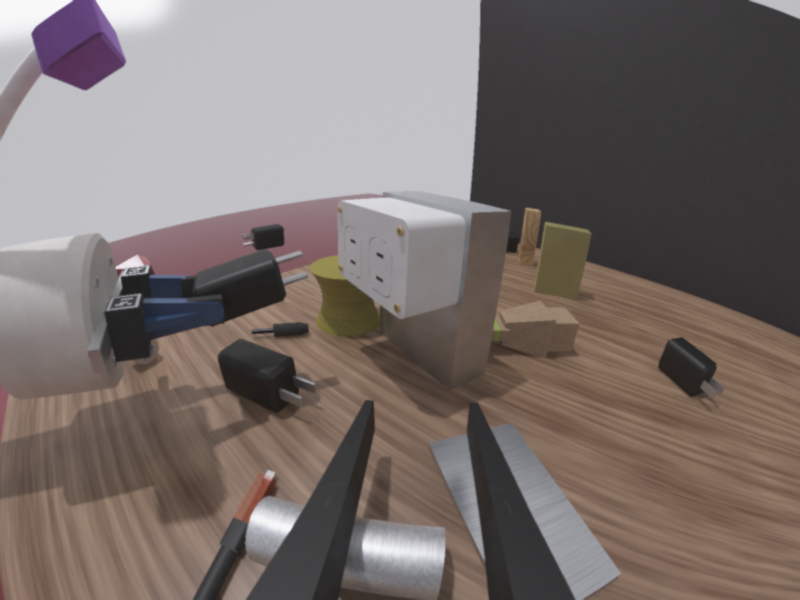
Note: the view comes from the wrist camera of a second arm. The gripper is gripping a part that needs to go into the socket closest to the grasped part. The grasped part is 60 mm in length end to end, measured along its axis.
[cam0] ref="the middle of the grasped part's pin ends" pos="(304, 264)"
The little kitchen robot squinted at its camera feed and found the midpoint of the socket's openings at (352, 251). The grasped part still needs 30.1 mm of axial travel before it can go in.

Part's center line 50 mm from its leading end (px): (217, 293)
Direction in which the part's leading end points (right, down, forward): [0.85, -0.33, 0.41]
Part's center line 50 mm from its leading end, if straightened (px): (213, 280)
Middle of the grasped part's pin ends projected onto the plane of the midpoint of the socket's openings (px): (353, 255)
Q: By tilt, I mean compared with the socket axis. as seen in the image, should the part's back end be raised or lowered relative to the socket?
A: it should be raised.
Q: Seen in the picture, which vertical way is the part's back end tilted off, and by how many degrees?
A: Down, 8°
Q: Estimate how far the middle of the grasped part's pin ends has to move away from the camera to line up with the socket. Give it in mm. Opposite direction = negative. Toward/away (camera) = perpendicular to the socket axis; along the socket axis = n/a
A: 0.7
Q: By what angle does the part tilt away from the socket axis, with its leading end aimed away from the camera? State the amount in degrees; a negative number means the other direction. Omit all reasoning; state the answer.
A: -6
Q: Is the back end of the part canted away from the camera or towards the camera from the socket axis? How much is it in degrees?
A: Away, 6 deg
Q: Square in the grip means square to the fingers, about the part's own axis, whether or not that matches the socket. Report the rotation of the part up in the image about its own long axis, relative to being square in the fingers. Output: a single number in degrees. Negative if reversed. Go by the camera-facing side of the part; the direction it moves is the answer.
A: 1
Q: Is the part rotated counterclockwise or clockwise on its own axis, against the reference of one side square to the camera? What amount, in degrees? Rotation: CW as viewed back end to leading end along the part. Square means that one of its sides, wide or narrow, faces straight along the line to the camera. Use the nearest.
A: Clockwise, 21 deg
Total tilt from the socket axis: 10 deg
